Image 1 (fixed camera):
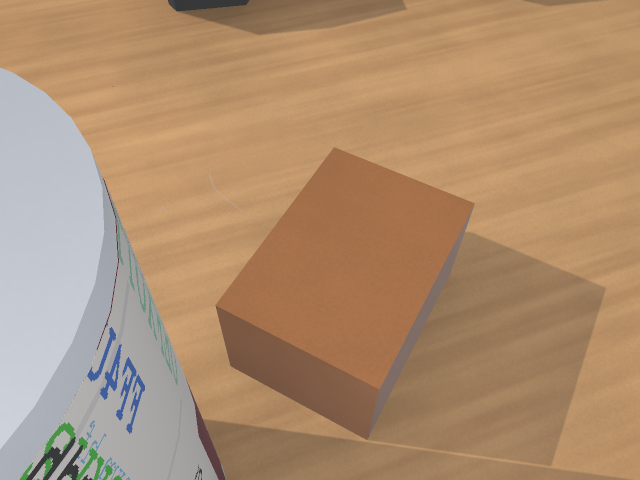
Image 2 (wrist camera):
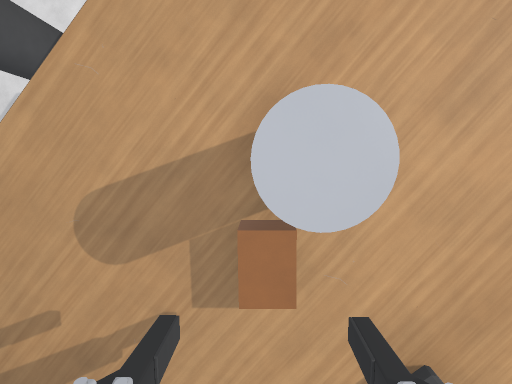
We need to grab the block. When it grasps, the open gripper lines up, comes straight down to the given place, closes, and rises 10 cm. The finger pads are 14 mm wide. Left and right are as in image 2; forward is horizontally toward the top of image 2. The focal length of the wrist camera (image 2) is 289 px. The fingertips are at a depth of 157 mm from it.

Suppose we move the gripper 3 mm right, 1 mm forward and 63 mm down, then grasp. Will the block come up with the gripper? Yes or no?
No
